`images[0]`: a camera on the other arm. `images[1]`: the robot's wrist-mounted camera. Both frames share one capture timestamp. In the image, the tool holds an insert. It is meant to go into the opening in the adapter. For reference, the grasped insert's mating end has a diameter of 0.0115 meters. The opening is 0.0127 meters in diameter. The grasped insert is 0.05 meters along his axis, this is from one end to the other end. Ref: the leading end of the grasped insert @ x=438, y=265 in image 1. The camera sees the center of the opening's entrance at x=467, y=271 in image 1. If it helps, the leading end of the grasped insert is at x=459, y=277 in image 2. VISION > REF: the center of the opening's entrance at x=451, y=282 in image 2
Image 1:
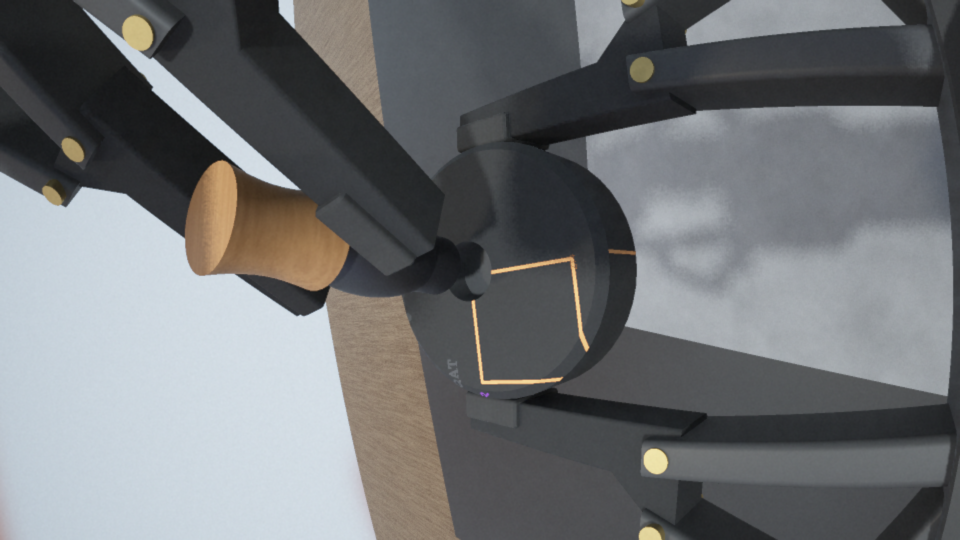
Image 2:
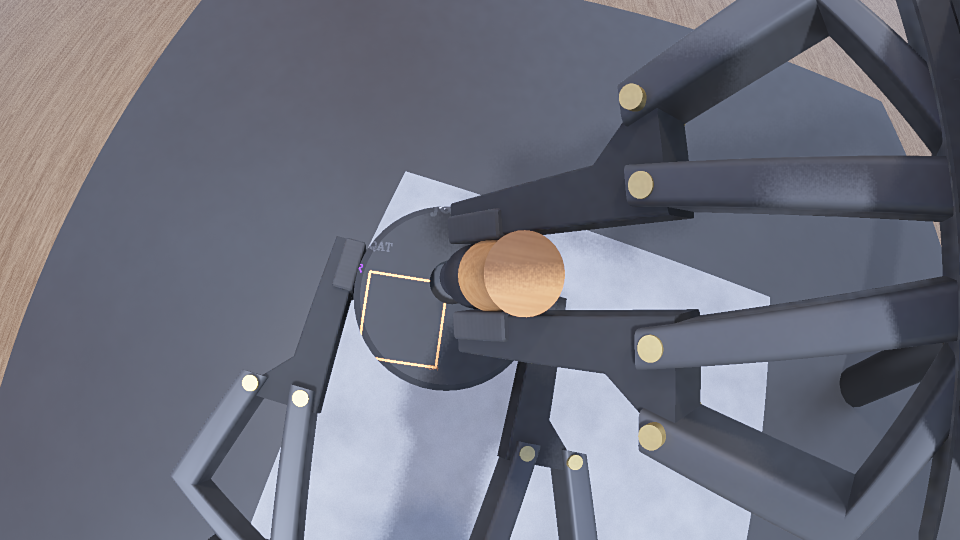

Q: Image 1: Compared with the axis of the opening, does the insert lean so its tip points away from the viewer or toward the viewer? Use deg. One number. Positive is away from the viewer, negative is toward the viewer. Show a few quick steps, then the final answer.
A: Tip at x=438, y=265
30 mm back along its center line: x=320, y=241
If it were straight, that would be at x=312, y=265
The difference has a component of 6.3 px toward the viewer
At about 3.52 px/mm, that's 6.3 / 3.52 = 1.8 mm
Its tail end leans asin(1.8 / 30) = 3° that way, so its tip points away from the viewer
Final answer: 3
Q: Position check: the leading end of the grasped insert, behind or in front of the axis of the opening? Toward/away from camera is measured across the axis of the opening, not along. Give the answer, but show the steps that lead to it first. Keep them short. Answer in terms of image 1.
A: Tip at x=438, y=265, opening at x=467, y=271
Gap along the axis ≈ 7.9 mm
Pushed straight in, it lands at x=464, y=265
Its miss has a component of 3.2 px away from the viewer
Scale that way ≈ 3.68 px/mm
Offset = 3.2 / 3.68 = 0.9 mm
Final answer: behind
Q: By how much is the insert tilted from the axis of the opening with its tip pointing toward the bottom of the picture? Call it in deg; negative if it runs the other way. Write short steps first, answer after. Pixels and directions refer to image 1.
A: Tip at x=438, y=265
30 mm back along its center line: x=320, y=241
If it were straight, that would be at x=312, y=265
The difference has a component of 24.5 px toward the top of the picture
At about 6.34 px/mm, that's 24.5 / 6.34 = 3.9 mm
Its tail end leans asin(3.9 / 30) = 7° that way, so its tip points toward the bottom of the picture
Final answer: 7
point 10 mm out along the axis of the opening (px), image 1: x=434, y=271
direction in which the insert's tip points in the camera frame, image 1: [0.57, 0.12, 0.82]
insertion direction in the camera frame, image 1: [0.62, -0.01, 0.79]
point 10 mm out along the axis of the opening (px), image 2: x=456, y=278
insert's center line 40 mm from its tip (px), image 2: x=507, y=274
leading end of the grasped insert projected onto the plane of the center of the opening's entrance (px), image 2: x=456, y=280
